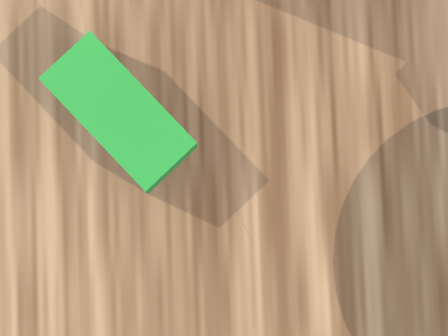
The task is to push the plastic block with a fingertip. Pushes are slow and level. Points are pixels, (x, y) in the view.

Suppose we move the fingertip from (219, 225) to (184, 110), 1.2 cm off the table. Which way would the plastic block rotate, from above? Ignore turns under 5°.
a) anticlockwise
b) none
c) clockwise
a
